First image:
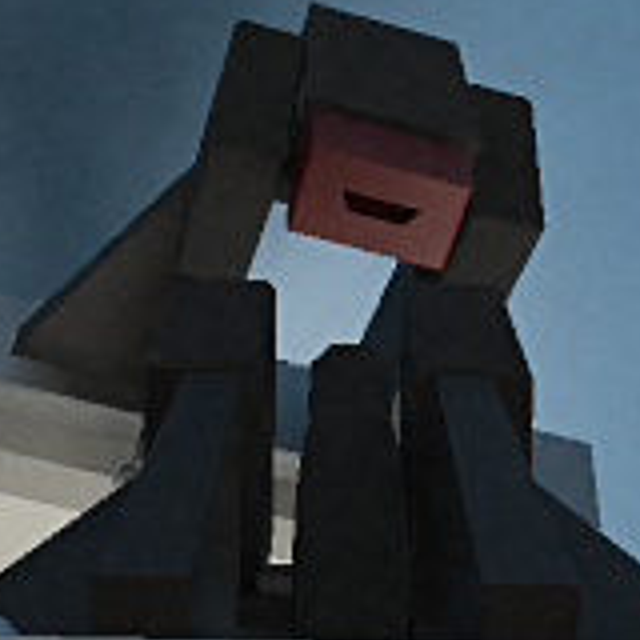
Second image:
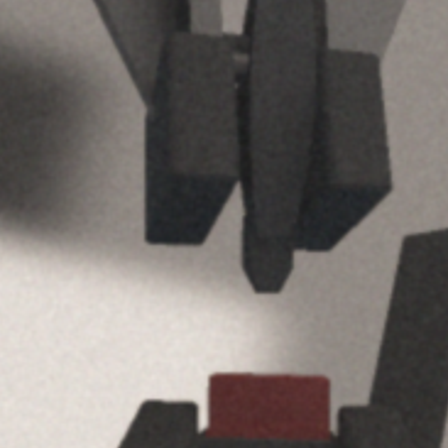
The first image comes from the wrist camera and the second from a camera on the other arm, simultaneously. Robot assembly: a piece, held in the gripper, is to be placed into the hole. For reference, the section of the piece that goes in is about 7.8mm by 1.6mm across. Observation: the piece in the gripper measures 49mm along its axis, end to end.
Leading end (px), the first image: (349,347)
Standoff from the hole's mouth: 11.6 mm
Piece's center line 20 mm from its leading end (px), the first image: (349,492)
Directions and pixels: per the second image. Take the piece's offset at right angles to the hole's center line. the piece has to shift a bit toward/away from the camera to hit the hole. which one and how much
away, 10.0 mm
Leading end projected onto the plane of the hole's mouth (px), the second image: (266,377)
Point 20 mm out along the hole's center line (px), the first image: (386,312)
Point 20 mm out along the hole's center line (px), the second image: (272,243)
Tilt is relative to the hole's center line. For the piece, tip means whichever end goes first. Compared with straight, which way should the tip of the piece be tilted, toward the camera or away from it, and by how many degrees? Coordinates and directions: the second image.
Toward the camera, 4°
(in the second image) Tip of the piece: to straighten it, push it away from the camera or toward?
Toward
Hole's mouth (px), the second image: (269,374)
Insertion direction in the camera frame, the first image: [0.01, -0.35, 0.94]
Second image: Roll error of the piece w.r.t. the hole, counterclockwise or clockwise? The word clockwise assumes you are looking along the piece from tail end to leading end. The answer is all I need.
Counterclockwise
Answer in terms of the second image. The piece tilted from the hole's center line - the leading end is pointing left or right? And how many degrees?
1° left
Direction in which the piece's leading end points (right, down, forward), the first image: [0.02, -0.41, 0.91]
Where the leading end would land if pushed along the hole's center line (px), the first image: (348,286)
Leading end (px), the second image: (268,293)
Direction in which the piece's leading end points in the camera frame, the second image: [-0.03, 1.00, -0.02]
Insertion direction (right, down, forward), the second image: [-0.03, 1.00, -0.08]
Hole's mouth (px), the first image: (379,209)
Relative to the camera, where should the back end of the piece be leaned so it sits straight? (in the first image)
Toward the camera
